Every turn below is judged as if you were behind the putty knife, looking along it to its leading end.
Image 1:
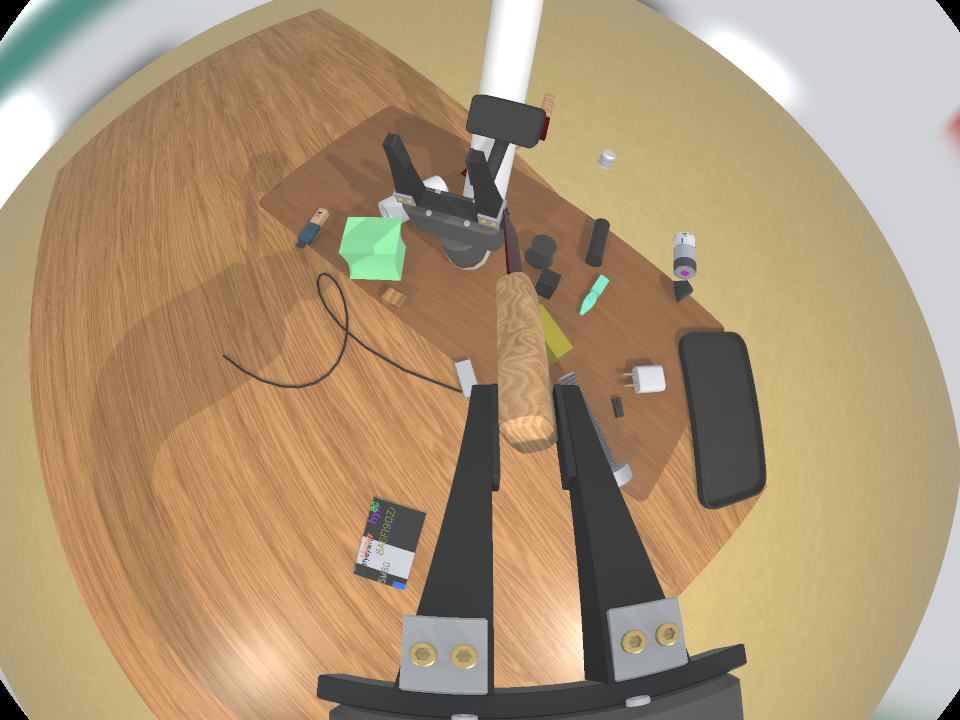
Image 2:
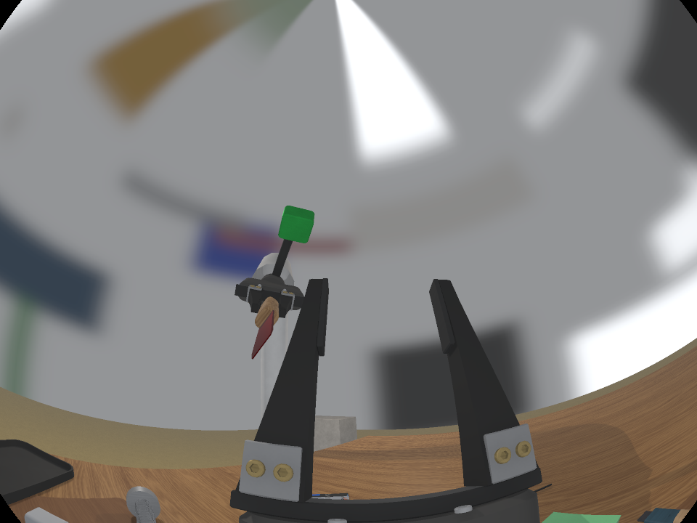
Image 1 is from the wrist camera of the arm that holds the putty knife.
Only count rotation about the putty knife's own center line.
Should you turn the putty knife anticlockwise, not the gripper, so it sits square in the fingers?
No

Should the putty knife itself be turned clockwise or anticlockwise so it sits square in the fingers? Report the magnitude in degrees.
Clockwise, 27°
